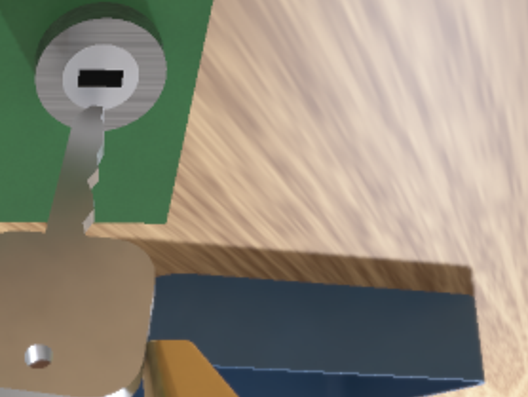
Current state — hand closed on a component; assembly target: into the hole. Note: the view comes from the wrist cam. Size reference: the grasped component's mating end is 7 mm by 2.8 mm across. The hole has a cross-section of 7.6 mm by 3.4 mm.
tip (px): (97, 112)
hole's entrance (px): (100, 78)
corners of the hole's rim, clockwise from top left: (78, 69), (123, 69), (121, 86), (77, 86)
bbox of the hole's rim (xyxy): [77, 69, 123, 86]
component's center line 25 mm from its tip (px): (73, 218)
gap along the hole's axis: 2.4 mm
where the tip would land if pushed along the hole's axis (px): (96, 103)
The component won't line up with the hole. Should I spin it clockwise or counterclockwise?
Spin it 6° clockwise.
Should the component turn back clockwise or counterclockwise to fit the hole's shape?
clockwise
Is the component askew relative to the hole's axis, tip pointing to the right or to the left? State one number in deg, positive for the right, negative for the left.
+12
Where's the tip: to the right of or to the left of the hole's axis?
left
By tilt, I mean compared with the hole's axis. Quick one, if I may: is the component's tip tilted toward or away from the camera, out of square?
Toward
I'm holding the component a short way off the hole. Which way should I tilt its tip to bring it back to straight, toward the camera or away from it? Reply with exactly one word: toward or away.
away
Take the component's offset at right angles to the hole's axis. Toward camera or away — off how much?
5.0 mm away from the camera.
